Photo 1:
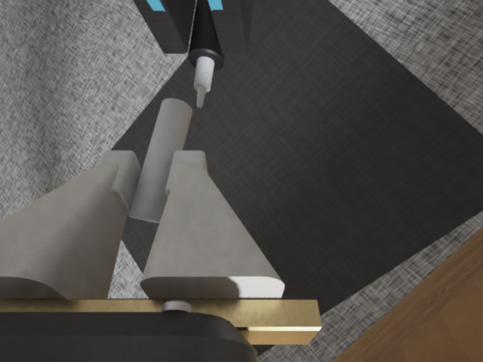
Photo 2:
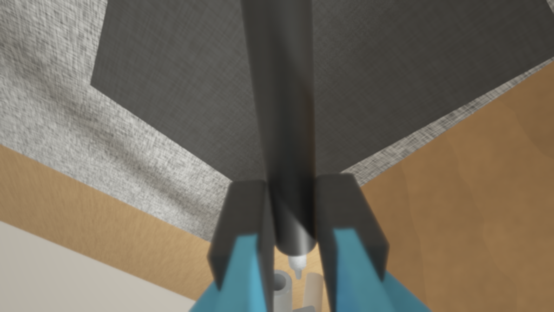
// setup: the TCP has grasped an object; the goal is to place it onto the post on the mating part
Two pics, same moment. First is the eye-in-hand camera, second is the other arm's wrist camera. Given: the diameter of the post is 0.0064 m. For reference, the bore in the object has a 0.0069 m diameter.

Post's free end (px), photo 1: (199, 106)
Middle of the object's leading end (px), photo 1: (177, 106)
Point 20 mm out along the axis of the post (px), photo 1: (191, 160)
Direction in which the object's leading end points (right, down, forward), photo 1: [0.18, -0.95, 0.27]
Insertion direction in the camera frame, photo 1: [0.10, -0.97, 0.20]
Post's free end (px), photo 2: (298, 277)
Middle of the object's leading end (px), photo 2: (276, 281)
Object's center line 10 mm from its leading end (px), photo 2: (277, 301)
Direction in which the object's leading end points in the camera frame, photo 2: [-0.03, -0.92, -0.40]
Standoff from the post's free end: 0.7 mm
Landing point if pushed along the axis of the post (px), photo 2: (276, 280)
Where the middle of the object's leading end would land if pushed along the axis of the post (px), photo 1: (177, 104)
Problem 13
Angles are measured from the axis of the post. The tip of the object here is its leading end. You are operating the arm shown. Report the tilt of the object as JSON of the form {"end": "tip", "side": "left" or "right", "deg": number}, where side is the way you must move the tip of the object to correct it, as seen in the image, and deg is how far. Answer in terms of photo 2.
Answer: {"end": "tip", "side": "left", "deg": 4}
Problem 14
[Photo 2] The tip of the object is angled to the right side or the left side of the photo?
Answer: It is angled to the right side.
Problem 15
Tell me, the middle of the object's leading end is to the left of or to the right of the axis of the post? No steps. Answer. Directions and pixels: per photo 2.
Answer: Left
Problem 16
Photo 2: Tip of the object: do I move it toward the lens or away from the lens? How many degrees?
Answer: Toward the lens, 5°
